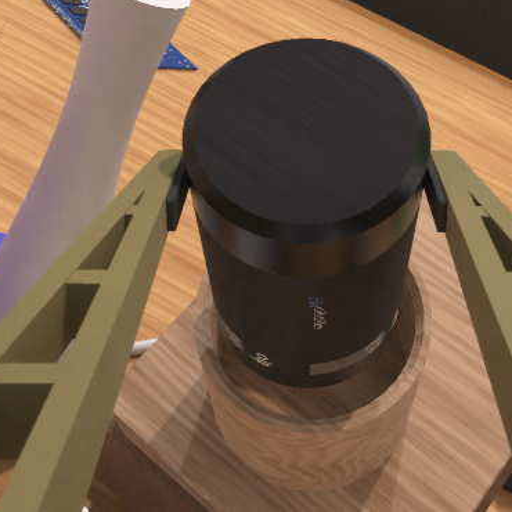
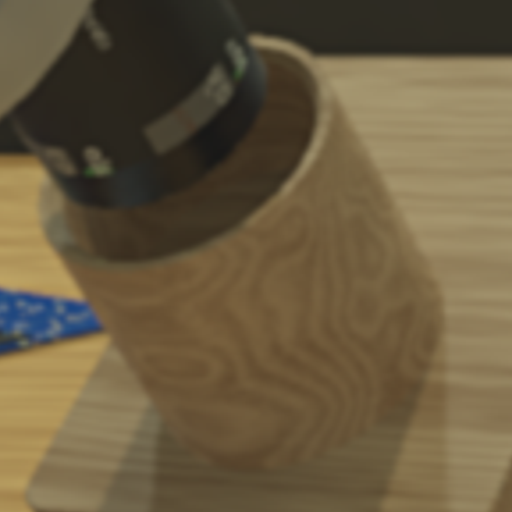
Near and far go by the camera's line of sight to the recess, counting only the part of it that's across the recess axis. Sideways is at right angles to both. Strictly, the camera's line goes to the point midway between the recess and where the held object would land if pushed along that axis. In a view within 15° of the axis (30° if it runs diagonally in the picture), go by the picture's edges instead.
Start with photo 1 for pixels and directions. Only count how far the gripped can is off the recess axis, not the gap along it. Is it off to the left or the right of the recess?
left

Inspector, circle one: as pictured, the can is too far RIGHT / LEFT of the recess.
Left

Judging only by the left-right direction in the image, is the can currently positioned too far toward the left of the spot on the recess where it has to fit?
Yes
